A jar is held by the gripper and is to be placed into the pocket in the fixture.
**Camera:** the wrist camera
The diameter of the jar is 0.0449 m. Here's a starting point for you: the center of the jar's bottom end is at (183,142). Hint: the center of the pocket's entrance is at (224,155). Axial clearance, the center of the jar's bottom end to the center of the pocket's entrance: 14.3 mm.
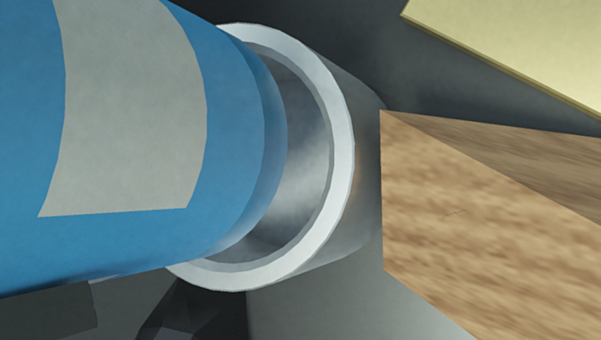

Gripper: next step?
Move the jar 1.8 mm down in the image and 1.1 mm toward the camera. Then slide it straight in.
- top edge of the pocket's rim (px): (237,48)
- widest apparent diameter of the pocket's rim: 215 px
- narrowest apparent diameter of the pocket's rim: 189 px
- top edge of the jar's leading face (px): (196,36)
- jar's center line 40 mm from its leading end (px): (12,119)
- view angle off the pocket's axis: 29°
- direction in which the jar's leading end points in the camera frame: [0.37, 0.03, 0.93]
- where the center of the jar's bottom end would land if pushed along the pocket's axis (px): (220,147)
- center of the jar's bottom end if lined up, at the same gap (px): (187,152)
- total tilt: 0°
